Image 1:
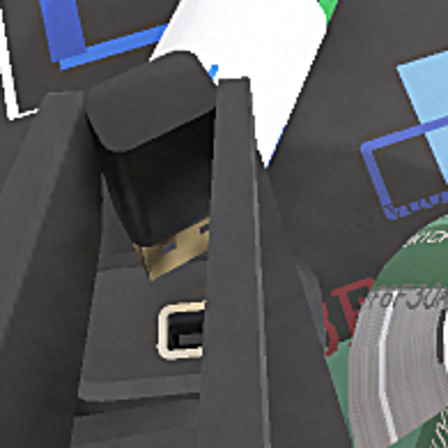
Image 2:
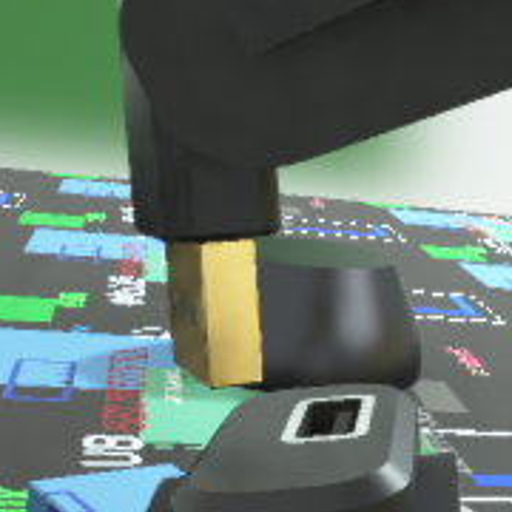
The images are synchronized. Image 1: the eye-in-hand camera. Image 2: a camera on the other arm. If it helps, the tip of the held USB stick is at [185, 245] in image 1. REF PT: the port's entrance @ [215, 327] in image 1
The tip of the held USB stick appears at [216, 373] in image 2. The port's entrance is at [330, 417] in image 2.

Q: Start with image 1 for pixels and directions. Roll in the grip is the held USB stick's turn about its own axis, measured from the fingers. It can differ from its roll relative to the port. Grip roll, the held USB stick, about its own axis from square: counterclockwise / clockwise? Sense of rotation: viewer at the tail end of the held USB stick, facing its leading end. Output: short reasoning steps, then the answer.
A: Across its leading end, its midline runs from [143, 267] to [225, 224]
Square in the fingers, that would run from [139, 249] to [230, 241]
So it's rolled about 26° counterclockwise
Answer: counterclockwise
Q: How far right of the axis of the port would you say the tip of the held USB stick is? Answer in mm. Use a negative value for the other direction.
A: -1.7
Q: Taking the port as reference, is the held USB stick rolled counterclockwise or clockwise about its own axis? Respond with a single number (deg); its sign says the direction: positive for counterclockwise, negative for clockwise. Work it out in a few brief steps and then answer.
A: Across its leading end, its midline runs from [143, 267] to [225, 224]
Matched to the port, that would run from [139, 249] to [230, 241]
So it's rolled about 26° counterclockwise
Answer: 26
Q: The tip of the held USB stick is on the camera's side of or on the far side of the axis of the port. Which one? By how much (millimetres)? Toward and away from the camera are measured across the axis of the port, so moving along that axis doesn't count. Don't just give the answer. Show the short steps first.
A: Image 1: leading end at [185, 245], port at [215, 327]
Image 2: leading end at [216, 373], port at [330, 417]
Let g be the gap along the axis, d the offset away from image 1's camera, and s the offset to the right in image 1
s ≈ -1.7 mm
In image 1 it looks 10.8 mm out along the axis: 0.45 g + 0.89 d + 0.01 s = 10.8
In image 2 it looks 4.8 mm out along the axis: 0.97 g - 0.02 d + 0.25 s = 4.8
Solving: g = 5.6 mm, d = 9.3 mm
Answer: far side, 9.3 mm
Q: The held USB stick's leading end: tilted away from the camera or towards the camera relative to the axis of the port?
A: away
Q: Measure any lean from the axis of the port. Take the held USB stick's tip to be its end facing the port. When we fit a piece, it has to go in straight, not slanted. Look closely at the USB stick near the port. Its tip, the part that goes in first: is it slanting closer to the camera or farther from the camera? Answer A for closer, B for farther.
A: B
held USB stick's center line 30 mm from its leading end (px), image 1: [154, 112]
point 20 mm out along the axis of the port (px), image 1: [199, 245]
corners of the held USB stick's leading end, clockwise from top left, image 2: [172, 364], [223, 357], [264, 382], [209, 390]
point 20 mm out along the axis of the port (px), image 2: [307, 192]
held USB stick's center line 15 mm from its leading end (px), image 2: [203, 196]
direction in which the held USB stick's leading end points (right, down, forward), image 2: [0.03, 0.99, 0.16]
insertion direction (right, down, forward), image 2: [0.07, 0.98, 0.16]
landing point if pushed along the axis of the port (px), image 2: [223, 436]
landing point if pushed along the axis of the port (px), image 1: [189, 267]
